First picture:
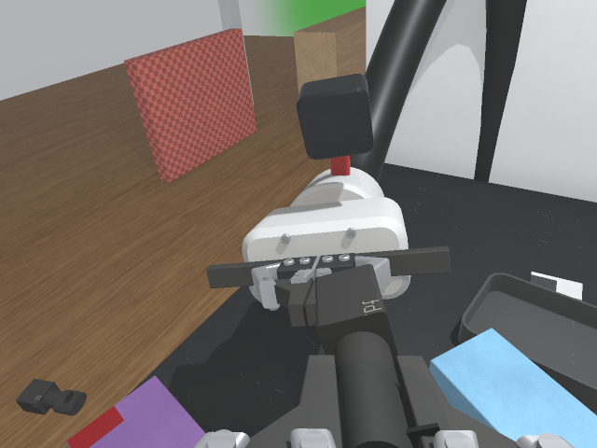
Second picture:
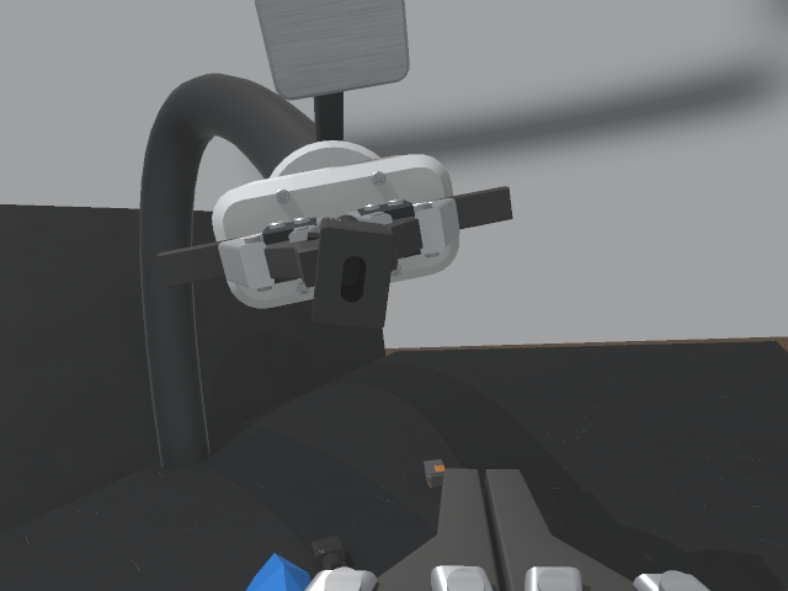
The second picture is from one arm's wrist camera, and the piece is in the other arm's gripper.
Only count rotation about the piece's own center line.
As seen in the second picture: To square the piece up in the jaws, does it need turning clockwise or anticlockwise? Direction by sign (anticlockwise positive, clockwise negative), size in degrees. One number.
+17.6
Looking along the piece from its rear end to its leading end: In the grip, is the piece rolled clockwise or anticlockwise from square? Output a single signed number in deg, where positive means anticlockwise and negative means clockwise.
+17.6
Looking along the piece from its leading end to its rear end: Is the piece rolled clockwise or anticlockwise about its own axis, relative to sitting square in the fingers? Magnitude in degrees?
17.6 degrees clockwise
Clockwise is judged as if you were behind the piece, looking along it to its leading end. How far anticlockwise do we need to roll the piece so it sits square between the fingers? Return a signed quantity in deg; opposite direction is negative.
-17.6
